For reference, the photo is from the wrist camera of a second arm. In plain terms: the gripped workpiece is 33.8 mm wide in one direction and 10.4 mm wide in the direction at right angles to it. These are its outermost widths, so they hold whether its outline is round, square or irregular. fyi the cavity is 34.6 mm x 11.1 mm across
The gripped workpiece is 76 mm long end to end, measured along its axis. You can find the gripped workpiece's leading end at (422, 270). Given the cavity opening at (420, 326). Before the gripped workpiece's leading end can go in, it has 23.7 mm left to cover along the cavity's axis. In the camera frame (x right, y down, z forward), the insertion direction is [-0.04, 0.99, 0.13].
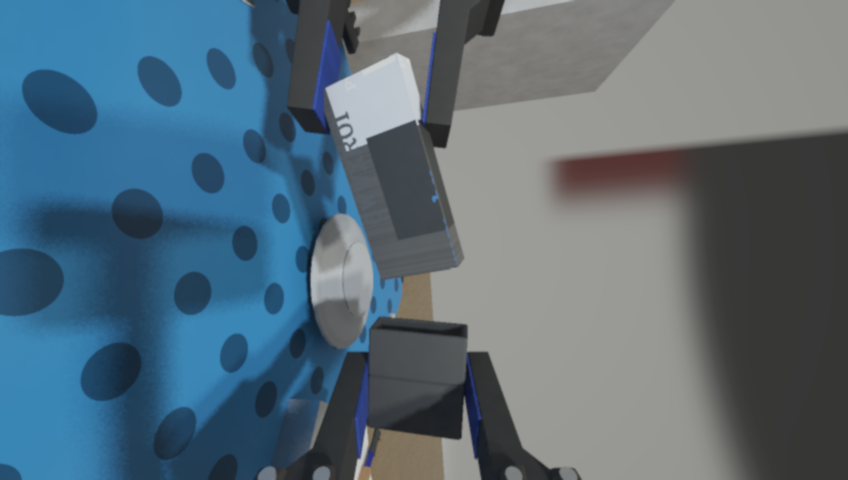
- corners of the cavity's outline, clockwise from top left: (382, 318), (462, 325), (461, 335), (375, 327)
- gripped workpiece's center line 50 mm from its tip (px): (384, 147)
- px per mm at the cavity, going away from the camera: 0.9
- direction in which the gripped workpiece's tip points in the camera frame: [0.29, 0.94, 0.20]
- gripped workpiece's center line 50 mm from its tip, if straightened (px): (427, 143)
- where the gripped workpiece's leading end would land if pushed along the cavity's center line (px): (419, 326)
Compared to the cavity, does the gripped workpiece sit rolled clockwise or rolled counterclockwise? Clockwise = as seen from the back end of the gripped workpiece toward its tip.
clockwise
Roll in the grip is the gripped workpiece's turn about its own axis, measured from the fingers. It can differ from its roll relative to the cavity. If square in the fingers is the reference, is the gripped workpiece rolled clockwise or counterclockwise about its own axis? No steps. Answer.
clockwise
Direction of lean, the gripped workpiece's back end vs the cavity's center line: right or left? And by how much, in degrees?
left, 18.8°
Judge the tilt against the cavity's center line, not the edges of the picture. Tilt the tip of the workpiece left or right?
Left
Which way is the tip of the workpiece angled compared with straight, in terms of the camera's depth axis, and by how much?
Away from the camera, 5.3°
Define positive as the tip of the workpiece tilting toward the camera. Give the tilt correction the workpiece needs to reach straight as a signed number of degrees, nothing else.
5.3
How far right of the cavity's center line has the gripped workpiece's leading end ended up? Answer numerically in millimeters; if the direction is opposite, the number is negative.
0.0
